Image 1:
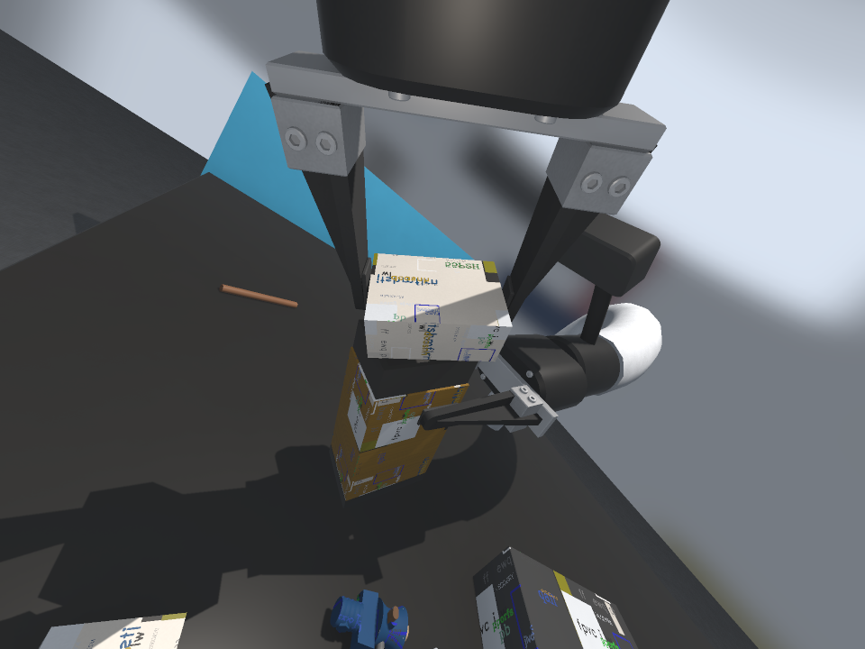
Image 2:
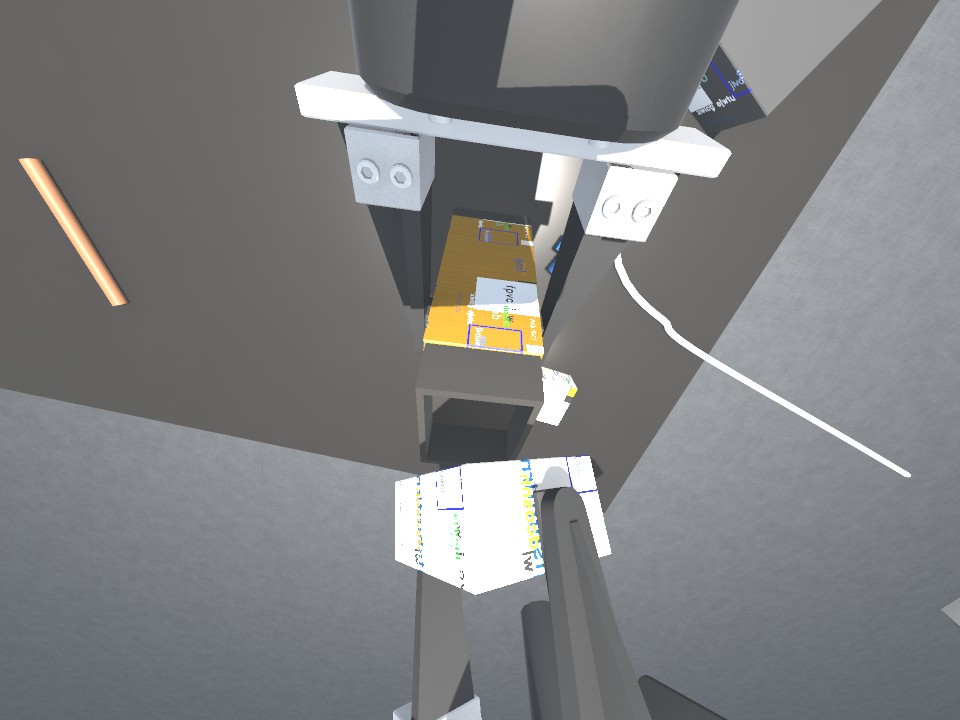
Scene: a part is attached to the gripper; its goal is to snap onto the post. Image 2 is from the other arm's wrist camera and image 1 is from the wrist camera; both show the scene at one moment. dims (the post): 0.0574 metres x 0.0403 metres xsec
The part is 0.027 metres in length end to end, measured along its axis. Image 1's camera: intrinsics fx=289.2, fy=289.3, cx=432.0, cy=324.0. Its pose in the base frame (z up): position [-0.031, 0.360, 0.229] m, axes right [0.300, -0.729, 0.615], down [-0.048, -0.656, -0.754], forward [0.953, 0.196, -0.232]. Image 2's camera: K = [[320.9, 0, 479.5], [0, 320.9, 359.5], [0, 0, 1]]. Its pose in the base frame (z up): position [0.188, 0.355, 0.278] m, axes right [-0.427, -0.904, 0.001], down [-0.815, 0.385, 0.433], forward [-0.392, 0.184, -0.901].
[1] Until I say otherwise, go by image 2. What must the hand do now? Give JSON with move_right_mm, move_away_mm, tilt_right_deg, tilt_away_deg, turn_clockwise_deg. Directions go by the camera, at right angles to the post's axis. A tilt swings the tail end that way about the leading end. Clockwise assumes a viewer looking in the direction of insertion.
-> {"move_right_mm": -3.9, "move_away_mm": 0.7, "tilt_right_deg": -10, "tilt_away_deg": -19, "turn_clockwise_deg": -23}
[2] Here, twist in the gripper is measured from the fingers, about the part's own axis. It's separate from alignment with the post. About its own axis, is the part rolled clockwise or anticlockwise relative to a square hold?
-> Anticlockwise
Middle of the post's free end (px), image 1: (419, 339)
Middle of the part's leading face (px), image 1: (431, 325)
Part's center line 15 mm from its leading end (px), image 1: (434, 305)
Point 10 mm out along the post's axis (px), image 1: (425, 324)
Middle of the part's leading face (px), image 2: (480, 469)
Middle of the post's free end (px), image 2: (472, 437)
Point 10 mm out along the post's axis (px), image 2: (470, 462)
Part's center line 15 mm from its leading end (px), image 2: (485, 516)
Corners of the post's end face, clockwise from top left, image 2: (415, 387), (544, 401), (510, 470), (420, 462)
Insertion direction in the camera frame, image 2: [0.06, -0.76, 0.65]
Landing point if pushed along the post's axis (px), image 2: (482, 437)
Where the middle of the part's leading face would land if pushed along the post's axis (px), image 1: (424, 343)
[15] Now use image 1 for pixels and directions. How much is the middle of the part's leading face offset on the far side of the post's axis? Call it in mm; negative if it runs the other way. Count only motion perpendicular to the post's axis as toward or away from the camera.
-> -2
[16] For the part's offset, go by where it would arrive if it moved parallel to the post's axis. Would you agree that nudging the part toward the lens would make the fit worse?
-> Yes
